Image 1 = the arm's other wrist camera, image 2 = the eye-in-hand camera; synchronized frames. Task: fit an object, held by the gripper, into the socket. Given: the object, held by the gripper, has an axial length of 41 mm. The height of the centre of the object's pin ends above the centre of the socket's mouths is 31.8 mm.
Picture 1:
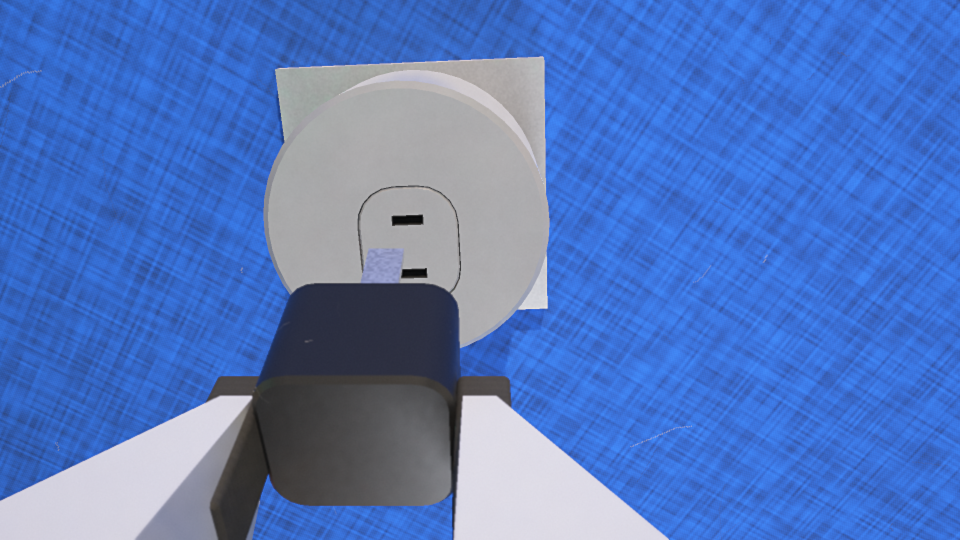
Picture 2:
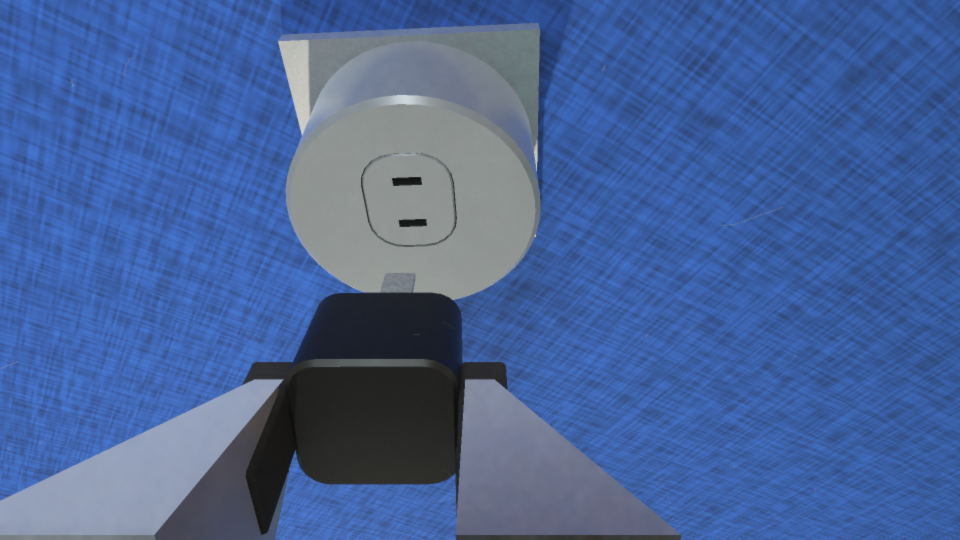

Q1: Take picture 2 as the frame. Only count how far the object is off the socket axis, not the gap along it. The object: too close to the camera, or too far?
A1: Too far

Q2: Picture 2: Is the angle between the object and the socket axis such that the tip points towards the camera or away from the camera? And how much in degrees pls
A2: 14° away

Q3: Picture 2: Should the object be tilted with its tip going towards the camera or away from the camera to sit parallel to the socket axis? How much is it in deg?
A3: 14° towards

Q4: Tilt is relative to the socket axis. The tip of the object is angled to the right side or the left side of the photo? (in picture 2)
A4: It is angled to the right side.

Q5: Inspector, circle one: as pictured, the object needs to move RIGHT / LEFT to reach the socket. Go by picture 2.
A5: Left

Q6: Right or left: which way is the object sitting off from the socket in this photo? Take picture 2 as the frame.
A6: right

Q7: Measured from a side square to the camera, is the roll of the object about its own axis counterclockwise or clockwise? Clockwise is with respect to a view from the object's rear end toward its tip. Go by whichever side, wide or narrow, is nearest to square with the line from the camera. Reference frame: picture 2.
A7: counterclockwise

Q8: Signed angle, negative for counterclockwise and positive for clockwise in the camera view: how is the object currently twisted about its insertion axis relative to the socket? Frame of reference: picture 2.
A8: 2°

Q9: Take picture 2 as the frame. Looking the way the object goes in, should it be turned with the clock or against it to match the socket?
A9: Against it

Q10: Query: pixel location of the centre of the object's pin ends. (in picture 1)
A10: (389, 279)

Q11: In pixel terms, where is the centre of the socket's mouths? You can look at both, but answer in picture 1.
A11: (409, 247)

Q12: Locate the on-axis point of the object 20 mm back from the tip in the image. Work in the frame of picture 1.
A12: (376, 350)

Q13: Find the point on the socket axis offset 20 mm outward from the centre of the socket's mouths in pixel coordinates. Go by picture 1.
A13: (399, 277)

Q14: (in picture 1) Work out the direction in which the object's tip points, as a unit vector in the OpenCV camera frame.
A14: [0.00, -0.56, 0.83]

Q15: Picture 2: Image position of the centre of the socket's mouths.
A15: (410, 202)

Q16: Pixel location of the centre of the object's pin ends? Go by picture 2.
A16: (402, 301)

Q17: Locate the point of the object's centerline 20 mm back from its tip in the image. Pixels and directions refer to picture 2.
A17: (390, 353)

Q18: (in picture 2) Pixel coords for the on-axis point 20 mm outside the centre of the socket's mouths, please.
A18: (403, 253)

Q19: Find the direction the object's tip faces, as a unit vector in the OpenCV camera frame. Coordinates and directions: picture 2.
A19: [0.00, -0.45, 0.89]

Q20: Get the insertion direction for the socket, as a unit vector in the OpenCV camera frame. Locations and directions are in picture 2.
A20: [-0.01, -0.66, 0.75]

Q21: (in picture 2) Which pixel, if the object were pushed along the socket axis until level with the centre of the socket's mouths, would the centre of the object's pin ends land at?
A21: (412, 214)

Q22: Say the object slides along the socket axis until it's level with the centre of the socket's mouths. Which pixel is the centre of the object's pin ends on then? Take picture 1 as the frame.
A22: (407, 231)
